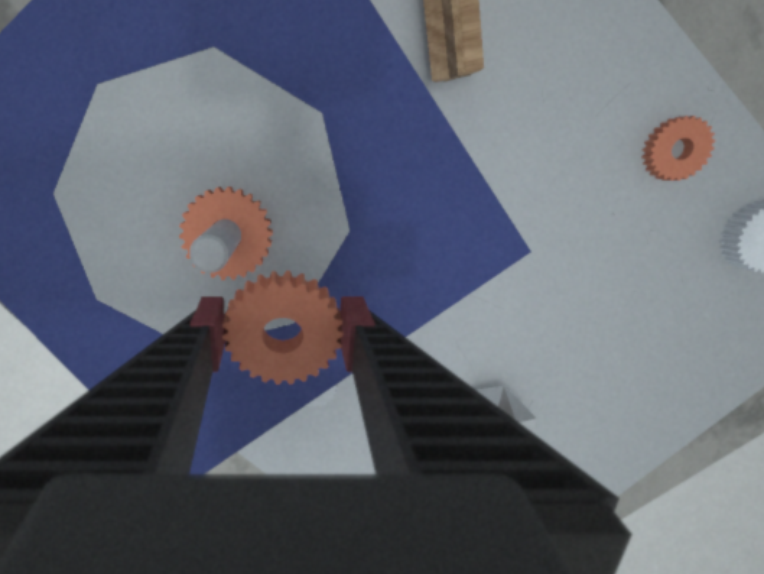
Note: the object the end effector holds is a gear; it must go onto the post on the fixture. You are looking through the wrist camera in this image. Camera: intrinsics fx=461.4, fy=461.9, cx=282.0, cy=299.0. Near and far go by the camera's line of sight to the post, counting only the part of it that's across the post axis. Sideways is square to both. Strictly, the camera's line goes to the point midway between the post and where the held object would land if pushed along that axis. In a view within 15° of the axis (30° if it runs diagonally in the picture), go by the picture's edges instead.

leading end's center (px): [282, 323]
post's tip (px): [208, 254]
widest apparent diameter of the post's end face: 33 px
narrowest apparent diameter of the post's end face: 31 px
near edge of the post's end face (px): [213, 239]
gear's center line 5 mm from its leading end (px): [282, 331]
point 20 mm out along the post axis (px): [195, 269]
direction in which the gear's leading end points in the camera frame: [0.01, -0.46, 0.89]
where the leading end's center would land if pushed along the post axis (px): [283, 318]
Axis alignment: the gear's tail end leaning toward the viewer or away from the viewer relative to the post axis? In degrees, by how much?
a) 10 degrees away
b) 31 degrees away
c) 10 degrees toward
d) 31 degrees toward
a
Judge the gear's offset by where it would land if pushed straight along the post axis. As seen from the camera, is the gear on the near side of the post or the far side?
far
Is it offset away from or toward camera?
Away
